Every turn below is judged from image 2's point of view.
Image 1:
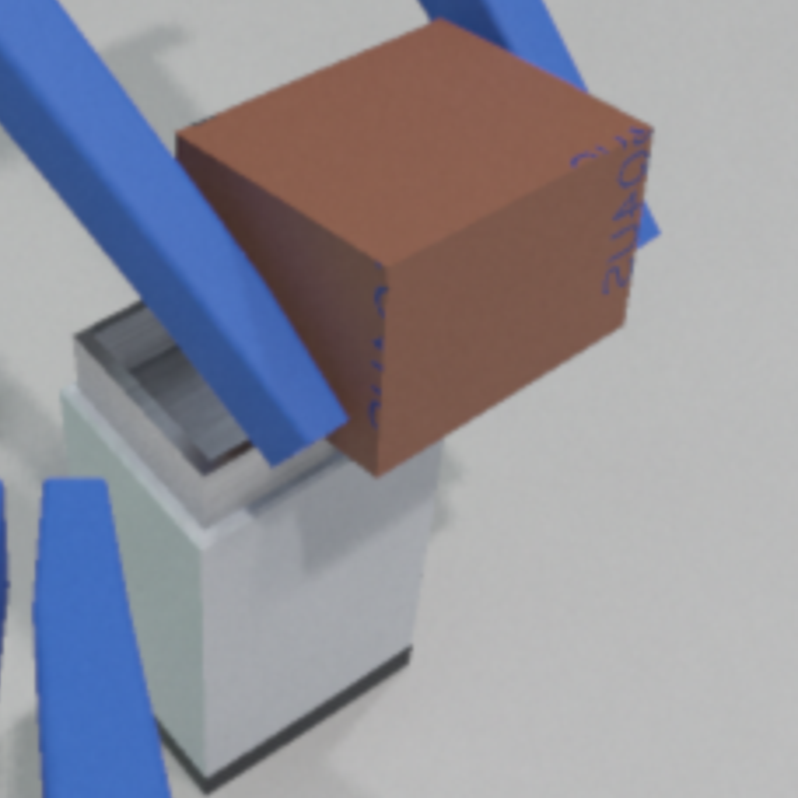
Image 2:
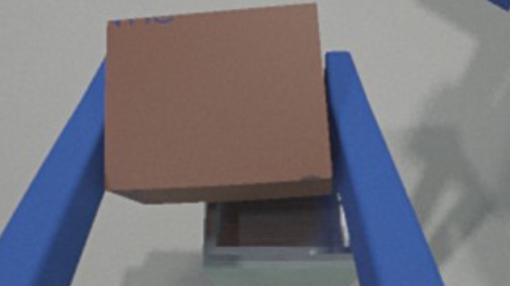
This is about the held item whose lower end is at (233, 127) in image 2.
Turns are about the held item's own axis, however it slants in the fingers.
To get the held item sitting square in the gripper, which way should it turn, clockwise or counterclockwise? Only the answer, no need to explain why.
clockwise
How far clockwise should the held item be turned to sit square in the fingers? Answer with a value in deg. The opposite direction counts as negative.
3
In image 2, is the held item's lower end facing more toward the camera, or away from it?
away
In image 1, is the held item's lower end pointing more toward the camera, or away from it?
away
